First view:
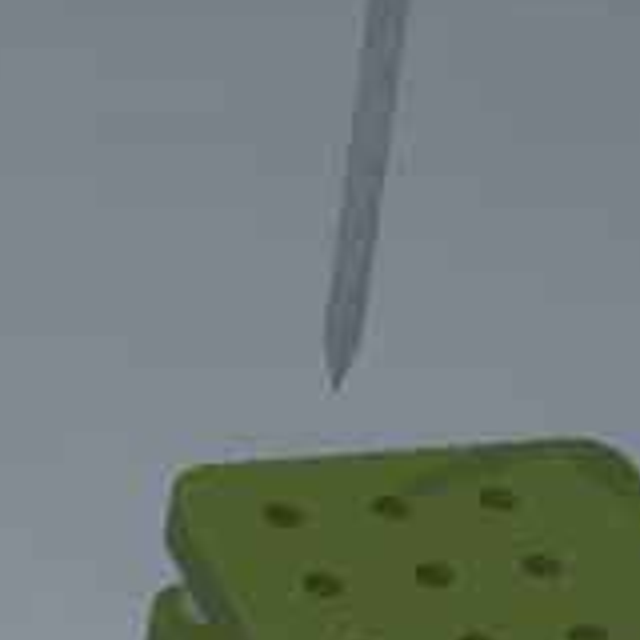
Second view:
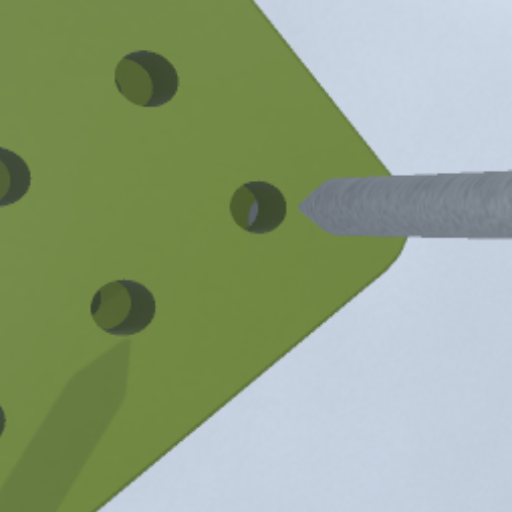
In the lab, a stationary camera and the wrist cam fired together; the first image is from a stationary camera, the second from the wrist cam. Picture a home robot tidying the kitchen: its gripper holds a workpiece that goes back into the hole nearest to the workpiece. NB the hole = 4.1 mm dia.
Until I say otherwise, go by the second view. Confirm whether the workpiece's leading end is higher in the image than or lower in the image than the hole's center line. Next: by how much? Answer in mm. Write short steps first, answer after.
Tip at (302, 207), hole at (258, 207)
Gap along the axis ≈ 16.1 mm
Pushed straight in, it lands at (221, 208)
Its miss has a component of 0.5 px down in the image
Scale that way ≈ 13.0 px/mm
Offset = 0.5 / 13.0 = 0.0 mm
Answer: 0.0 mm

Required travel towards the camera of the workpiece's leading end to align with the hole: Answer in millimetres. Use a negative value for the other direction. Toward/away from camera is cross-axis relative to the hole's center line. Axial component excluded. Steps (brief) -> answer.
The second view: tip at (302, 207), hole at (258, 207)
The first view: tip at (335, 388), hole at (283, 515)
Let g be the gap along the axis, d the offset away from the second view's camera, and s the offset downward in the second view
s ≈ 0.0 mm
In the second view it looks 2.6 mm out along the axis: 0.32 g + 0.95 d = 2.6
In the first view it looks 13.2 mm out along the axis: 0.83 g + 0.11 d + 0.54 s = 13.2
Solving: g = 16.3 mm, d = -2.7 mm
Answer: -2.7

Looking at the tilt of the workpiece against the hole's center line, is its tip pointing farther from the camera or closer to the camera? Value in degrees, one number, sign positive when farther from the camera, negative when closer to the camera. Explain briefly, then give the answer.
If it were straight, the workpiece would be seen about 20° from end-on
It's seen about 23° from end-on
Its back end leans 23 - 20 = 3° farther from the camera, so its tip points closer to the camera
Answer: -3

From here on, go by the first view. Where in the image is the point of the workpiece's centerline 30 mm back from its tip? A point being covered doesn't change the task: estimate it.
(374, 110)

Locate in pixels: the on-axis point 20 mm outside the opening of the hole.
(316, 347)

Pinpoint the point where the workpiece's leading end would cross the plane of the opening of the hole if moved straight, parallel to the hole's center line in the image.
(308, 523)
